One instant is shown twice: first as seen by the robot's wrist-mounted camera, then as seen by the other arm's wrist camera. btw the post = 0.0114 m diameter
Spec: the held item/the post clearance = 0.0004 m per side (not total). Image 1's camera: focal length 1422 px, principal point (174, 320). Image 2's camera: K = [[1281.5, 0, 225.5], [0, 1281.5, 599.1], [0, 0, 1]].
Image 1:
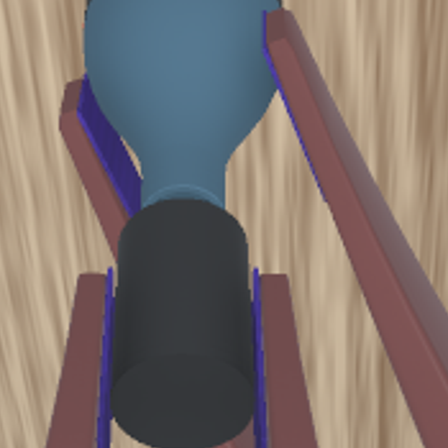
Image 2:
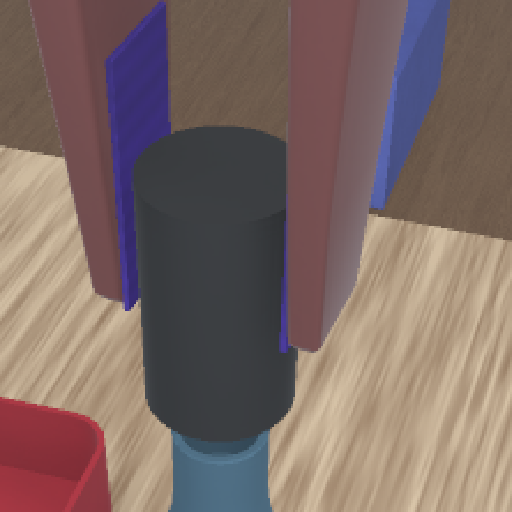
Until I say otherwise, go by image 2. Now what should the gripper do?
It's lined up and straight, so push it straight on.
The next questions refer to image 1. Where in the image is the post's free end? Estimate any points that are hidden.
(183, 219)
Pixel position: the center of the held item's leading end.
(182, 247)
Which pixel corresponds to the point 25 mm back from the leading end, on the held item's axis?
(182, 387)
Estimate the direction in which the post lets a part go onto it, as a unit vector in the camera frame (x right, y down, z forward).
[0.01, -0.70, 0.72]
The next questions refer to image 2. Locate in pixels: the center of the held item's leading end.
(220, 391)
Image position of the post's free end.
(220, 428)
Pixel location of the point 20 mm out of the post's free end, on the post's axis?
(219, 286)
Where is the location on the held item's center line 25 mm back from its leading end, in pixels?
(220, 197)
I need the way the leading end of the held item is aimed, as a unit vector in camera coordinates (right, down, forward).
[0.00, 0.63, 0.77]
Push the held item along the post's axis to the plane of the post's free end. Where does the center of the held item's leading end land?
(220, 428)
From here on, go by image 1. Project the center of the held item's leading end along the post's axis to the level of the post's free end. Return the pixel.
(183, 219)
